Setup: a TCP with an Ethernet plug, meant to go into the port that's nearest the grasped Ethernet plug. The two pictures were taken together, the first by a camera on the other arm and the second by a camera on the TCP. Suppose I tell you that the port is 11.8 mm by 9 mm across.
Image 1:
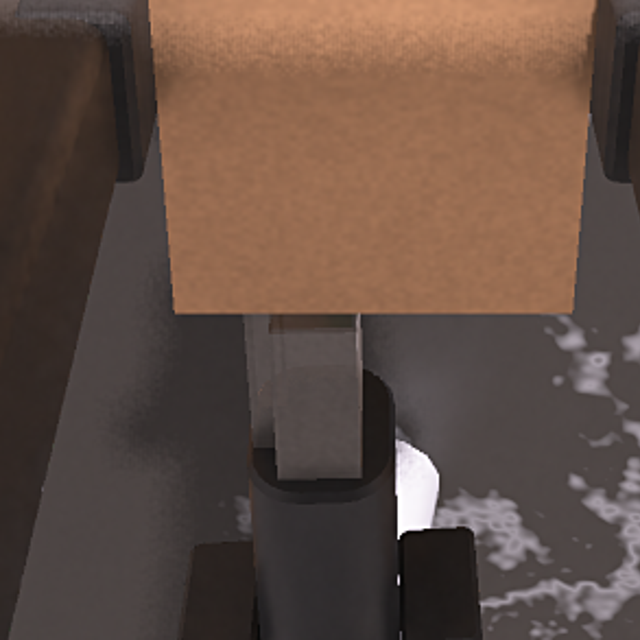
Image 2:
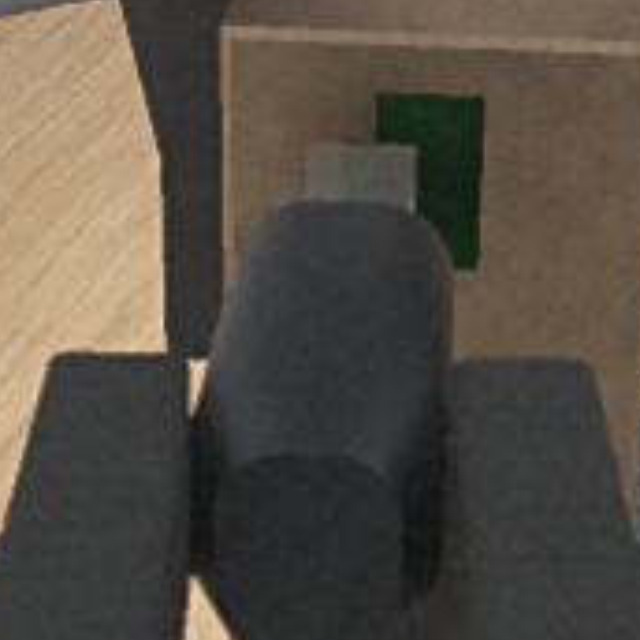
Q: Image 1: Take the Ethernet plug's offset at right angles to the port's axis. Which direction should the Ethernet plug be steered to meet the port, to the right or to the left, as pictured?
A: It should be steered to the right.
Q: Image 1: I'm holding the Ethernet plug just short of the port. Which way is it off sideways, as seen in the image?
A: Left.
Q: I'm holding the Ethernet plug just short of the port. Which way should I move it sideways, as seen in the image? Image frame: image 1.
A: Right.
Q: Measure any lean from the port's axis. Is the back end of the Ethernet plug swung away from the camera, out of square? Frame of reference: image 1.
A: No
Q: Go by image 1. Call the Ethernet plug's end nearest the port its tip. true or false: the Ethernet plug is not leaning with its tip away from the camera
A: false
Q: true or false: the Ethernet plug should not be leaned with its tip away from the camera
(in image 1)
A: true
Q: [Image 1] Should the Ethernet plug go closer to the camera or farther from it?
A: Closer
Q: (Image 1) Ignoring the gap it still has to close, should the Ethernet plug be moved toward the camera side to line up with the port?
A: Yes
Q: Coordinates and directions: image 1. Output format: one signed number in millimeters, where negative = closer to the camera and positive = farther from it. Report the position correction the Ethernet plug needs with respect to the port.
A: -1.1
